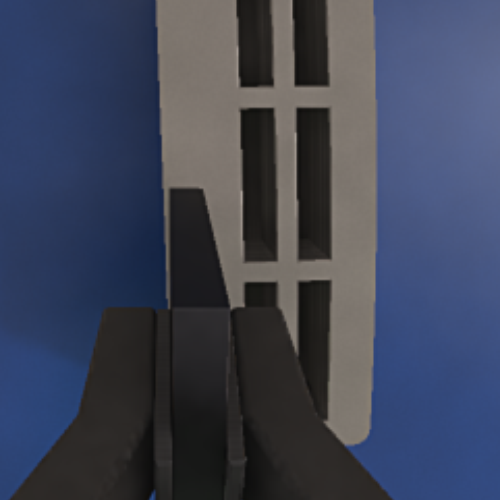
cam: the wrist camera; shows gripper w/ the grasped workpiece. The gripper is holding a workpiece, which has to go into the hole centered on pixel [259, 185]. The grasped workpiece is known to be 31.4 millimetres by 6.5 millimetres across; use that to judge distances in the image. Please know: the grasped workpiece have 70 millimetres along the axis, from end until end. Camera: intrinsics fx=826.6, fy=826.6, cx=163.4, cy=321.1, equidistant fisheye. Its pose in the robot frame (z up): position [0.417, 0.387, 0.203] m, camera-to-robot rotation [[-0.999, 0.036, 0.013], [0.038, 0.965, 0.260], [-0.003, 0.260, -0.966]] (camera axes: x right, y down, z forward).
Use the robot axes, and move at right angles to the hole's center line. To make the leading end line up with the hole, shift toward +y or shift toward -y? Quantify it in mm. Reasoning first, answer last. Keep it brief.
Move to the right ≈ 15.2 mm, along [-1.00, 0.04, 0.00]
Move toward the bottom of the picture ≈ -15.3 mm, along [0.04, 1.00, 0.00]
y: 15.2 × 0.04 + -15.3 × 1.0 = -14.7 mm
Final answer: 14.7 mm -y
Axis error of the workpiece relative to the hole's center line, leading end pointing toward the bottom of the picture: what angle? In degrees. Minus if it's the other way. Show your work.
Leading end at (185, 265)
50 mm back along its center line: (194, 366)
If it were straight, that would be at (193, 335)
The difference has a component of 31.9 px toward the bottom of the picture
At about 6.81 px/mm, that's 31.9 / 6.81 = 4.7 mm
Its tail end leans asin(4.7 / 50) = 5° that way, so its leading end points toward the top of the picture
Final answer: -5
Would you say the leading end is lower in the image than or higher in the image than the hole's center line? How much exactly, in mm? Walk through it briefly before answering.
Leading end at (185, 265), hole at (259, 185)
Gap along the axis ≈ 7.6 mm
Pushed straight in, it lands at (184, 258)
Its miss has a component of 73.5 px toward the bottom of the picture
Scale that way ≈ 4.81 px/mm
Offset = 73.5 / 4.81 = 15.3 mm
Final answer: 15.3 mm lower
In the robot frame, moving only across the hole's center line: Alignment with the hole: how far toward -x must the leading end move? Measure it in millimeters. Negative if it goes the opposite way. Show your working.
Move to the right ≈ 15.2 mm, along [-1.00, 0.04, 0.00]
Move toward the bottom of the picture ≈ -15.3 mm, along [0.04, 1.00, 0.00]
x: 15.2 × -1.0 + -15.3 × 0.04 = -15.8 mm
Final answer: 15.8
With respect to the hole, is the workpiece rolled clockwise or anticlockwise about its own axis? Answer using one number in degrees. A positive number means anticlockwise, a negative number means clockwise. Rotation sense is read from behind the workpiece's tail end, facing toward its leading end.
-2
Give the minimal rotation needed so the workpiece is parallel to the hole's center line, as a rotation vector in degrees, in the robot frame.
[5, 0, 0]
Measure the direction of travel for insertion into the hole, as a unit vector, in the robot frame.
[0.00, 0.00, -1.00]
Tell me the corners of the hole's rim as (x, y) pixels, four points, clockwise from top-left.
(240, 108), (274, 107), (276, 261), (243, 262)
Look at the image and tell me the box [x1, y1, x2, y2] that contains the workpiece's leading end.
[168, 187, 202, 339]
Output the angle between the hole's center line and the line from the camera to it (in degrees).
8
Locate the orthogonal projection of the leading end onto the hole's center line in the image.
(263, 189)
